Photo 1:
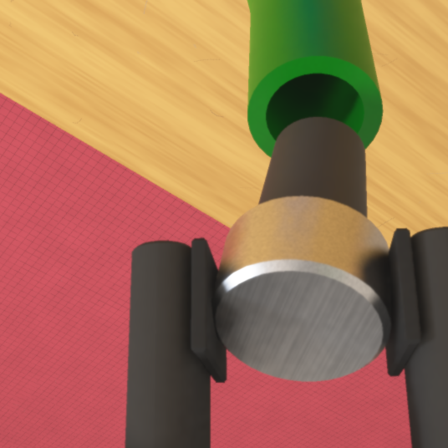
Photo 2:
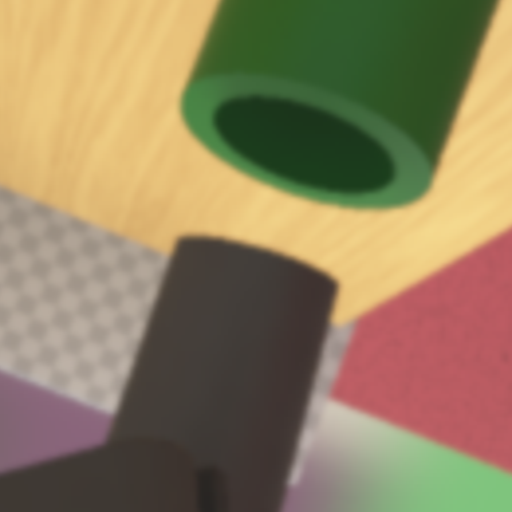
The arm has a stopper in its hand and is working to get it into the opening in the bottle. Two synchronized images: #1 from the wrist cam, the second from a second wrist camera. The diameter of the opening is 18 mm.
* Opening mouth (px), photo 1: (314, 116)
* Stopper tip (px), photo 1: (319, 155)
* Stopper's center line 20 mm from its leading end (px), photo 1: (309, 234)
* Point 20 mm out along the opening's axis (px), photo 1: (320, 184)
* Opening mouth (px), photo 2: (302, 147)
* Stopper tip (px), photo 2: (257, 264)
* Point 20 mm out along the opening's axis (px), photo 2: (227, 344)
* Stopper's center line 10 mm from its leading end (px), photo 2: (225, 367)
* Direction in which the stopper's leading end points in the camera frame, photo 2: [0.29, -0.96, -0.01]
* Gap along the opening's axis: 12.0 mm
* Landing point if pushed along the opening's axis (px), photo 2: (302, 146)
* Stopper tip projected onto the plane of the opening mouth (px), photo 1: (315, 116)
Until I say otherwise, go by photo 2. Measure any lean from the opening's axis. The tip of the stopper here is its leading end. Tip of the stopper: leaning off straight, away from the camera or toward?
Toward
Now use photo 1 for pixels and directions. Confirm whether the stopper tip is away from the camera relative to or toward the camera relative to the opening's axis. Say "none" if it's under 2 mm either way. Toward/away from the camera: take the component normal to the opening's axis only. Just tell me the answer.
none
